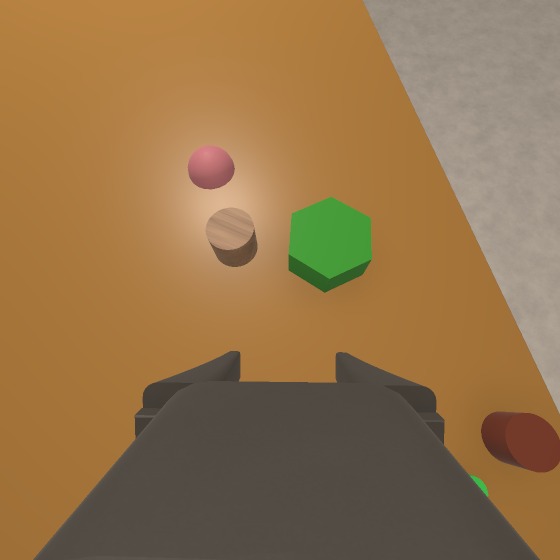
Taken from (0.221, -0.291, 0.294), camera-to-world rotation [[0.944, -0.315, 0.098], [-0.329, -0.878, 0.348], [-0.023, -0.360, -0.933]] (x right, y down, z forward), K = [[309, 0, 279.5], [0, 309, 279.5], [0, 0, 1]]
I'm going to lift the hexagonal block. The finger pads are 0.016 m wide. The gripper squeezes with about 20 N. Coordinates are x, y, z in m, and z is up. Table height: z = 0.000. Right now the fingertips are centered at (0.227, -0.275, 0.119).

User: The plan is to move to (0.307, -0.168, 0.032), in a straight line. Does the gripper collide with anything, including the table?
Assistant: Yes

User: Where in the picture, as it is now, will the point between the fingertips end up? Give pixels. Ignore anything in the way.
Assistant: (328, 237)

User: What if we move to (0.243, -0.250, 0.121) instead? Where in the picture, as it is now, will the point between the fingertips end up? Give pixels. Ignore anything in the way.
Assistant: (297, 313)

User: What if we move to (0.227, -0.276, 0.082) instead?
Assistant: (288, 373)
